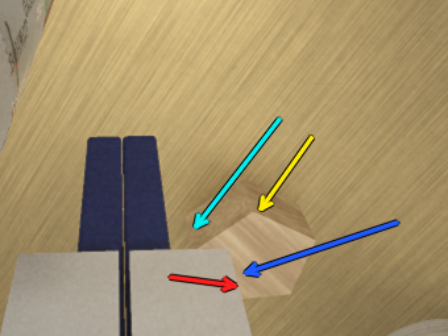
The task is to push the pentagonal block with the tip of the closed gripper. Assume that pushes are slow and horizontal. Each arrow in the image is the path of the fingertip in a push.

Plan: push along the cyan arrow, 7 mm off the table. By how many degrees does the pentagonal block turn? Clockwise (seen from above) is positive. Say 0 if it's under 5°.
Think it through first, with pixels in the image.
The push goes from (279, 119) to (196, 226).
In the image, it goes mostly down.
The center of mass is at (247, 242). Projected to the push's height, it's at (245, 235).
The push's line passes left of the center of mass.
Pushing down, left of the center of mass, turns it counterclockwise.
Answer: -48
